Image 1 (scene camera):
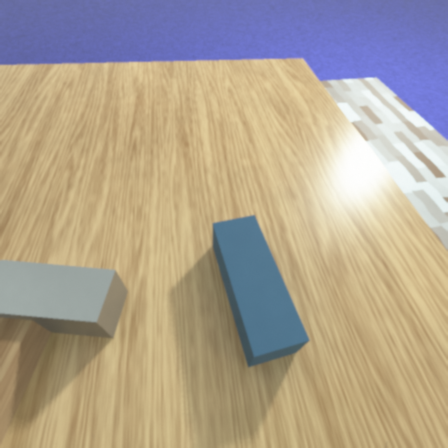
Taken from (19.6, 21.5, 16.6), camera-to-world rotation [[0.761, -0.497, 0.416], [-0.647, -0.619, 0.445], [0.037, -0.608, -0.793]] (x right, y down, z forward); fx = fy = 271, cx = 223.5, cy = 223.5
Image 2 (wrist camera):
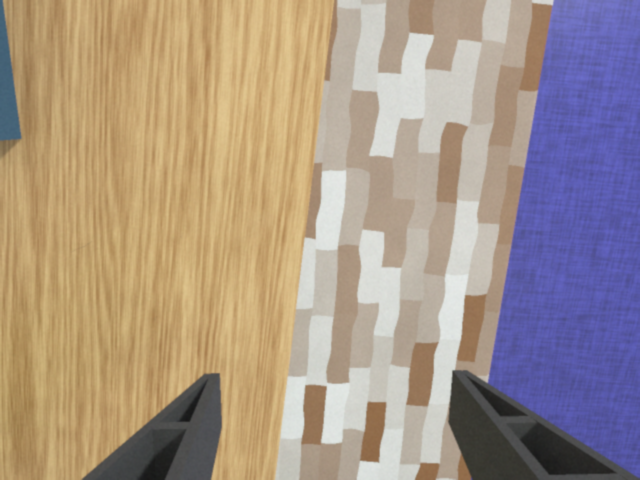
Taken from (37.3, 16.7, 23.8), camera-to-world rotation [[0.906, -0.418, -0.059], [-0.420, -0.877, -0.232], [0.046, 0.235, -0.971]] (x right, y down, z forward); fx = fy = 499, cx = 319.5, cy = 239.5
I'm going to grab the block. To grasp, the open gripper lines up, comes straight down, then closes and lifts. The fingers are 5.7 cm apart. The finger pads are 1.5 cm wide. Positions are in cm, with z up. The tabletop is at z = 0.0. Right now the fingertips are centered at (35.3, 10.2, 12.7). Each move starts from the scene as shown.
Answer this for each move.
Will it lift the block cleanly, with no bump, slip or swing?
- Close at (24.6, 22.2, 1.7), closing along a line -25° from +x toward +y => Yes.
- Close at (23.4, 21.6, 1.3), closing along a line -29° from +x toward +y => Yes.
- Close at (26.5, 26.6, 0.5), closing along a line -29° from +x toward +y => Yes.
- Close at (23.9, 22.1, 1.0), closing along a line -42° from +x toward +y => Yes.
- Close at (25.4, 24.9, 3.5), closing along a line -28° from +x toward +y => No.
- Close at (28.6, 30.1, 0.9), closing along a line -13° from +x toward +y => No.
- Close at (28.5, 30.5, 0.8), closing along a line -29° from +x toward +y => No.
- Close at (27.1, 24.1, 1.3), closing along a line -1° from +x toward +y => No.
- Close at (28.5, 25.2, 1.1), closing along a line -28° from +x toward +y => No.
